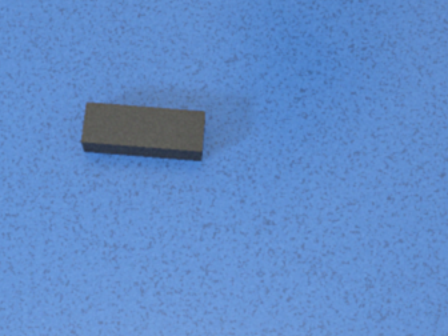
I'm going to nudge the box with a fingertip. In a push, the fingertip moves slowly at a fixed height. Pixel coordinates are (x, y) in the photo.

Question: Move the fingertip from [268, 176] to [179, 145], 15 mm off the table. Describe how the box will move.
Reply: It slides along with almost no turn.
